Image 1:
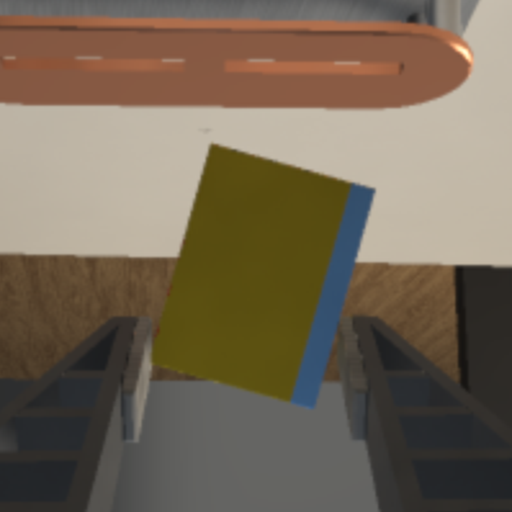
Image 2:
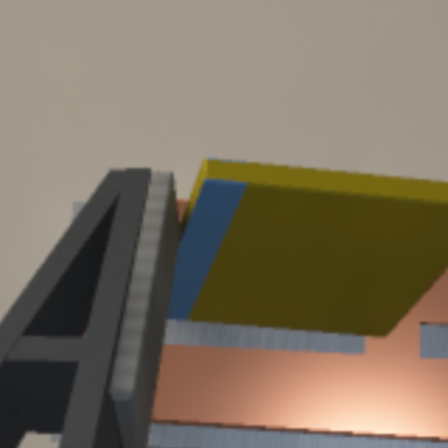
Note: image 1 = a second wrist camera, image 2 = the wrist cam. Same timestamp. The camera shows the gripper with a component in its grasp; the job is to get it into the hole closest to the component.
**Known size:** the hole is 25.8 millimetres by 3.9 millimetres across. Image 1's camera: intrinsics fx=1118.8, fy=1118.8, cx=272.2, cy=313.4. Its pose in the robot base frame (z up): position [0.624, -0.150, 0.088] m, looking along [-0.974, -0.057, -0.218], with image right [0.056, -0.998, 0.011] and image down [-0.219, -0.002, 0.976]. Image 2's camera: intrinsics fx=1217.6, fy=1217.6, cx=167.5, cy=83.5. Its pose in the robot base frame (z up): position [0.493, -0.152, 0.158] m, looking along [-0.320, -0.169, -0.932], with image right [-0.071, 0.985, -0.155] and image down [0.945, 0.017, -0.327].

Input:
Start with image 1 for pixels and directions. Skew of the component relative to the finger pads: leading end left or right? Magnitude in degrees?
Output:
16° right
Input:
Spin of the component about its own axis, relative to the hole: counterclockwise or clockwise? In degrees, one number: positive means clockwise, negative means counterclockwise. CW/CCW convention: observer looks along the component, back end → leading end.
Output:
-2
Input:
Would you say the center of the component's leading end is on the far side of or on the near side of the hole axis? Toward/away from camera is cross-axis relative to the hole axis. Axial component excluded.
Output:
Near side
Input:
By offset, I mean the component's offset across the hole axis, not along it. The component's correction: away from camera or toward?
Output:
Away from the camera.
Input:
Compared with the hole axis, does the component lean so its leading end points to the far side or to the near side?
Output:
Near side
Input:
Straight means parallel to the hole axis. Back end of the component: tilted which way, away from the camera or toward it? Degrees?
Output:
Away from the camera, 11°
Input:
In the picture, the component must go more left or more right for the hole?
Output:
More right
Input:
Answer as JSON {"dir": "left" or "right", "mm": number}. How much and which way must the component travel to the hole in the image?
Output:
{"dir": "right", "mm": 3.3}
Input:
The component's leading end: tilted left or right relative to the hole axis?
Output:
Right
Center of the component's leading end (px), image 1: [293, 166]
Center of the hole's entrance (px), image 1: [314, 67]
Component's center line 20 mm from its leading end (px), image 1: [254, 303]
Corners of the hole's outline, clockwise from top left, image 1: [225, 60], [405, 63], [400, 74], [224, 72]
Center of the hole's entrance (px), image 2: [251, 331]
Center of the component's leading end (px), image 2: [269, 318]
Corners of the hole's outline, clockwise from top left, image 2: [141, 308], [366, 319], [365, 354], [139, 342]
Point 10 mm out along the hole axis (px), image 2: [242, 318]
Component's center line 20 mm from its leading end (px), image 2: [317, 242]
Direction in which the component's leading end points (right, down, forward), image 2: [-0.14, 0.50, 0.85]
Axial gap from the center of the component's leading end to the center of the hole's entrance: 15.4 mm
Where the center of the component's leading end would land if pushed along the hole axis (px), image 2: [280, 338]
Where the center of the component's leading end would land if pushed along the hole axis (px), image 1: [291, 65]
